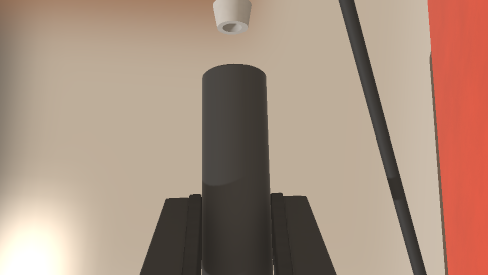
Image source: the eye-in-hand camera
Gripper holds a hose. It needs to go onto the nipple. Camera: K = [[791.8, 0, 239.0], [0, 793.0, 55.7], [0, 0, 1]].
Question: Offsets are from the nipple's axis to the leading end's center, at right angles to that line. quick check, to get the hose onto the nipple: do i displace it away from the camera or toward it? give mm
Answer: toward the camera, 3.6 mm
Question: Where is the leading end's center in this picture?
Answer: (234, 76)
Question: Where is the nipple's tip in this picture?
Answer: (232, 27)
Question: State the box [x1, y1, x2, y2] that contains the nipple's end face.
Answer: [217, 20, 247, 34]
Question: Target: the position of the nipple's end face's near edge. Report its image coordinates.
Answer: (232, 20)
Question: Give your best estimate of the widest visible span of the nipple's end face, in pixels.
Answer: 30 px
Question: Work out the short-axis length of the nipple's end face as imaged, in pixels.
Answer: 14 px
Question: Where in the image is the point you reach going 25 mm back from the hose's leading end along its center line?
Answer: (237, 253)
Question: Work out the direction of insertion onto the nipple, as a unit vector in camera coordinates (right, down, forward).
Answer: [-0.02, -0.90, 0.43]
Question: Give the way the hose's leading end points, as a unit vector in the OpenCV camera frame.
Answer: [-0.02, -0.90, 0.43]
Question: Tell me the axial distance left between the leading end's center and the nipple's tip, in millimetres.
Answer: 5.9 mm
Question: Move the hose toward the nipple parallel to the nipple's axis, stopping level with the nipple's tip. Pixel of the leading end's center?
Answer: (233, 39)
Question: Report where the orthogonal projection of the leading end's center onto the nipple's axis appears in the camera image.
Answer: (233, 65)
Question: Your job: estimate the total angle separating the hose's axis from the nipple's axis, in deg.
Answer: 0°
